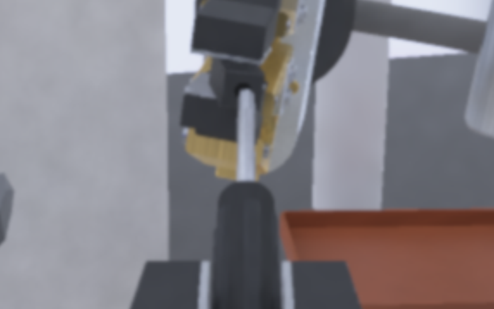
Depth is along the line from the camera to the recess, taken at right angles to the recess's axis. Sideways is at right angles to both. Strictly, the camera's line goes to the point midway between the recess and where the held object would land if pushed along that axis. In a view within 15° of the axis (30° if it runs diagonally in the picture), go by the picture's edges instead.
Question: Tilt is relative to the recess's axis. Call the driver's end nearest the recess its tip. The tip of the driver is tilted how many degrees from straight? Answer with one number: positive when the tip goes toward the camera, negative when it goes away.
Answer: +5°

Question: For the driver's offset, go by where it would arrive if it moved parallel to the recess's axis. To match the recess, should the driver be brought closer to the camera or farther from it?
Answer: Farther

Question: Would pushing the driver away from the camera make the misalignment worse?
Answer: No

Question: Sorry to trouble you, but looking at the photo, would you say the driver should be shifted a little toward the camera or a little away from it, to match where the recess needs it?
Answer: away

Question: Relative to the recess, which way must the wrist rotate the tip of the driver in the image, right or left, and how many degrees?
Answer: Left, 13 degrees

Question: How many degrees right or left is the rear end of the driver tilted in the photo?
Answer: 13° left.

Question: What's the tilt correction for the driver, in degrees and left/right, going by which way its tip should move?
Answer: 13° left
